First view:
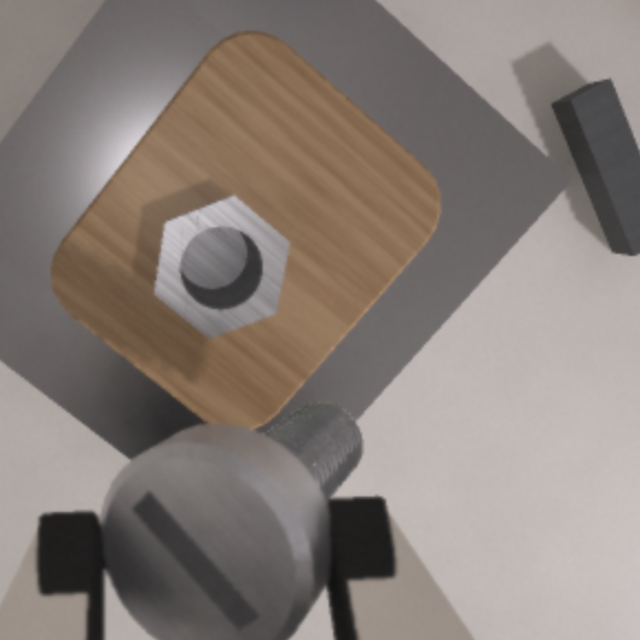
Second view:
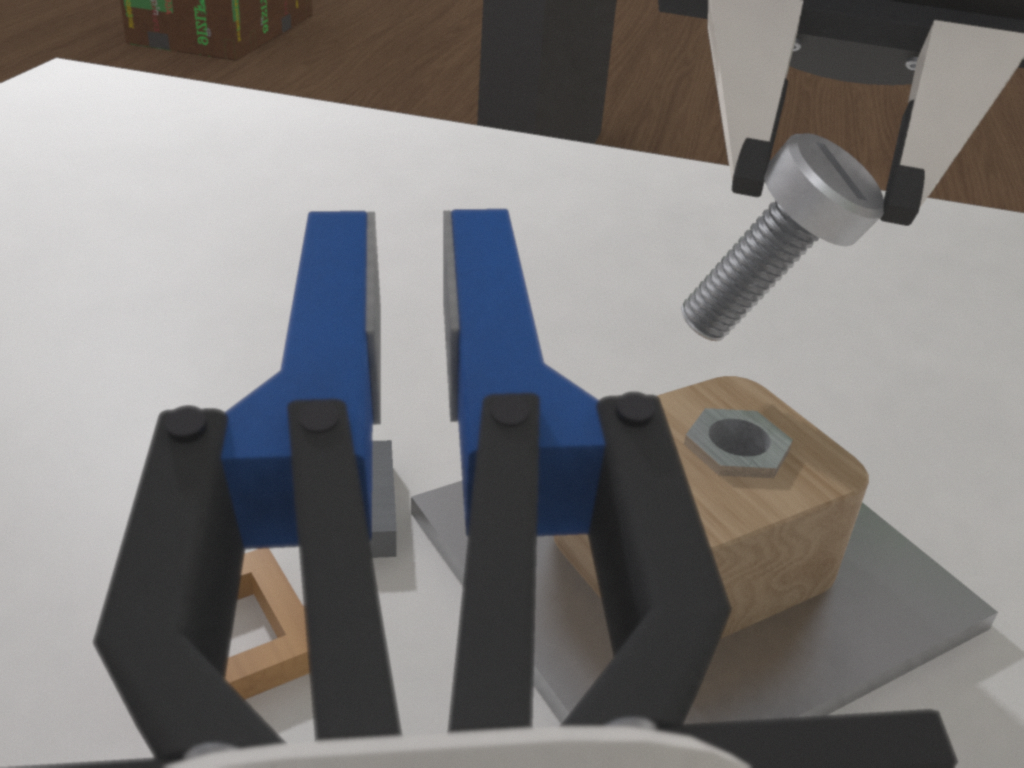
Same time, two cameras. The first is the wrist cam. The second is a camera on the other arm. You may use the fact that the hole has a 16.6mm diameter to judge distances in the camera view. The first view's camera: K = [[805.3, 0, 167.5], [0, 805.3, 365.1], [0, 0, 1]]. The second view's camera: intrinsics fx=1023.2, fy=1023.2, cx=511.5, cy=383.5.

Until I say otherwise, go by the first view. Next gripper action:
Tilt the grasped part's rear end 27.0 deg right, pivoting on its tip. Move the grasped part 19 mm left and 31 mm toward the top of the picture. Then guide it straight in.
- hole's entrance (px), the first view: (221, 268)
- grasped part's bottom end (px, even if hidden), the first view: (323, 440)
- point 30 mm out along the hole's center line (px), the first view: (233, 287)
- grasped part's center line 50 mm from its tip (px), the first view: (220, 536)
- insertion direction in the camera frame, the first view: [0.00, -0.22, 0.98]
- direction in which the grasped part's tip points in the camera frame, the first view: [0.45, -0.18, 0.87]
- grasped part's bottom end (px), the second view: (702, 321)
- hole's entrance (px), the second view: (739, 437)
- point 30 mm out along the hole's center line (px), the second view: (762, 341)
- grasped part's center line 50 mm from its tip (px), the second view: (818, 195)
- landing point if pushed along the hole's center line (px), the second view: (694, 361)
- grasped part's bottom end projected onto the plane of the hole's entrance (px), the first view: (311, 419)
